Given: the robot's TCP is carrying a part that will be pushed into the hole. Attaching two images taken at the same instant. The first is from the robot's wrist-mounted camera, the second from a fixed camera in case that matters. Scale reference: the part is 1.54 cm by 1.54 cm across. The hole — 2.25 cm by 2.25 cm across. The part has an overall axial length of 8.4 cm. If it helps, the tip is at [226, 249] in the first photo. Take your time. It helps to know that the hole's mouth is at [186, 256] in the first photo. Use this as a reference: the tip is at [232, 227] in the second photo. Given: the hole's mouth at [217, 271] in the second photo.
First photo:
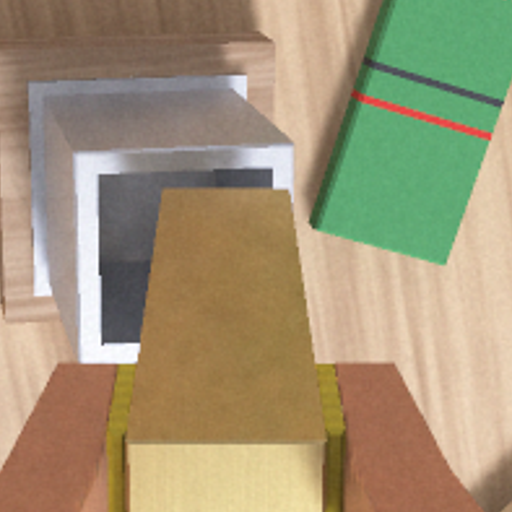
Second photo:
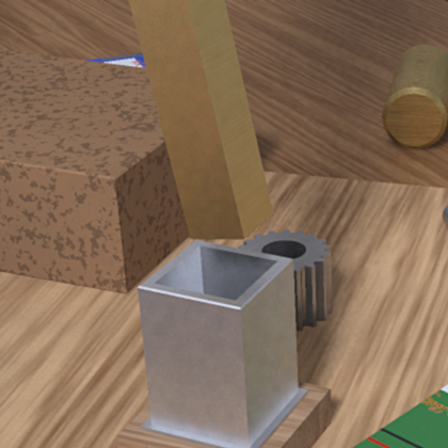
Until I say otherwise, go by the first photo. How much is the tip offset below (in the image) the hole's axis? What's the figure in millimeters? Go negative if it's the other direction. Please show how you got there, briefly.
Tip at [226, 249], hole at [186, 256]
Gap along the axis ≈ 11.3 mm
Pushed straight in, it lands at [209, 226]
Its miss has a component of 28.6 px up in the image
Scale that way ≈ 7.54 px/mm
Offset = 28.6 / 7.54 = 3.8 mm
=> -3.8

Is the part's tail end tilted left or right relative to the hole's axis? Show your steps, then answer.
Tip at [226, 249]
50 mm back along its center line: [226, 386]
If it were straight, that would be at [325, 382]
The difference has a component of 97.1 px left
At about 10.21 px/mm, that's 97.1 / 10.21 = 9.5 mm
Its tail end leans asin(9.5 / 50) = 11° that way, so its tip points right
=> Left

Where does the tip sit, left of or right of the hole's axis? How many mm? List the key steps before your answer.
Tip at [226, 249], hole at [186, 256]
Gap along the axis ≈ 11.3 mm
Pushed straight in, it lands at [209, 226]
Its miss has a component of 23.2 px right
Scale that way ≈ 7.68 px/mm
Offset = 23.2 / 7.68 = 3.0 mm
=> Right, 3.0 mm
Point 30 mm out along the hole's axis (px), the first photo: [231, 325]
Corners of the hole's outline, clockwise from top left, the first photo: [97, 174], [272, 167], [271, 335], [100, 345]
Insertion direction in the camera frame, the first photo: [-0.19, -0.30, 0.94]
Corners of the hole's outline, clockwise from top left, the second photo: [154, 283], [199, 245], [277, 261], [235, 300]
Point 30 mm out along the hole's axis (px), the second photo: [209, 161]
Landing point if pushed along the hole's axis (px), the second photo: [235, 267]
